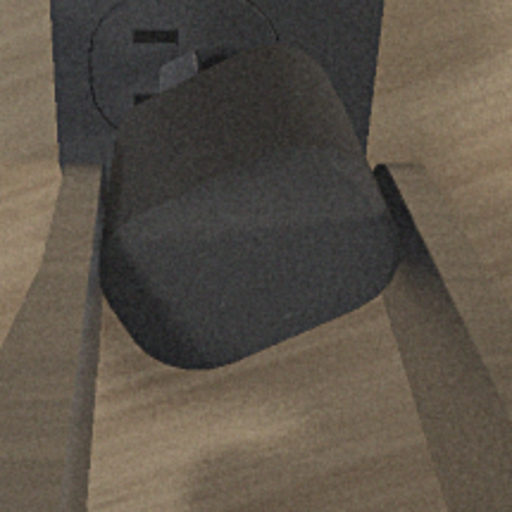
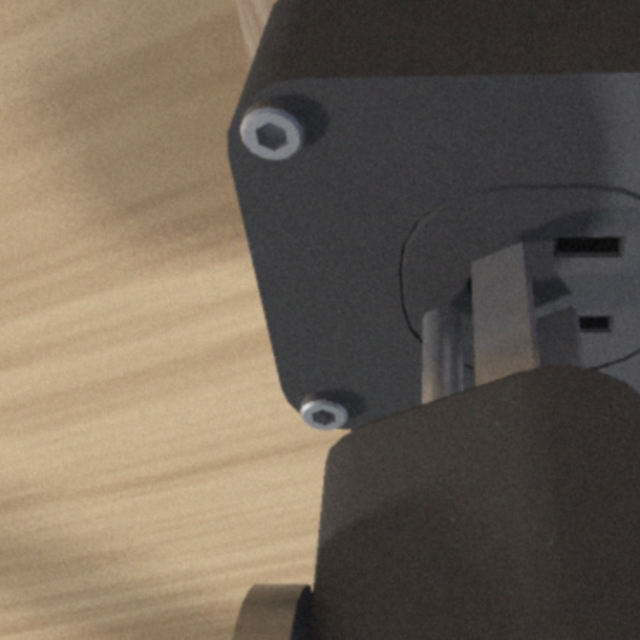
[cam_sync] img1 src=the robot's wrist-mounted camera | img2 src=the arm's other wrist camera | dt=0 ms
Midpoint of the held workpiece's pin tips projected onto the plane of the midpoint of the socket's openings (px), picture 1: [221, 71]
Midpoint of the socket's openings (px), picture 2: [541, 287]
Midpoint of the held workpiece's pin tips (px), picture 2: [486, 300]
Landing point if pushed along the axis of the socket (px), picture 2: [486, 287]
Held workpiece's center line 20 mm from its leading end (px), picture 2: [494, 455]
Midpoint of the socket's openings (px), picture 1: [184, 70]
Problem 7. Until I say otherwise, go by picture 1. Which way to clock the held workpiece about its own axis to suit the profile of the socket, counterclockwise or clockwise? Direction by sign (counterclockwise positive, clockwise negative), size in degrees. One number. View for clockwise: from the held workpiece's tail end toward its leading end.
-29
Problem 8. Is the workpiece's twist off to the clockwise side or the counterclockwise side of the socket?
counterclockwise
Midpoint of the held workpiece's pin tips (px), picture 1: [222, 77]
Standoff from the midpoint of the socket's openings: 2.1 mm
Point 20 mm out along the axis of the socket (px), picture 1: [188, 140]
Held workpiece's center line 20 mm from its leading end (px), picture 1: [230, 138]
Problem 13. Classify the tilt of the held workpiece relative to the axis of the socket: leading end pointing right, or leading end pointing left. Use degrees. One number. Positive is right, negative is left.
0
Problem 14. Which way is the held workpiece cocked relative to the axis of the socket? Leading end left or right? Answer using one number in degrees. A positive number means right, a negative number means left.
0
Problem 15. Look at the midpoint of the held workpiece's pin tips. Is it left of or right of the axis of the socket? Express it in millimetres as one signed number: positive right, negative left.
+6.4
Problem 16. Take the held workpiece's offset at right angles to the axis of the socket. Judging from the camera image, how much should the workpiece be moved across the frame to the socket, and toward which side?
6.4 mm toward the left
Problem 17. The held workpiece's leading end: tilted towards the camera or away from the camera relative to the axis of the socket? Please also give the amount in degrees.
6° away
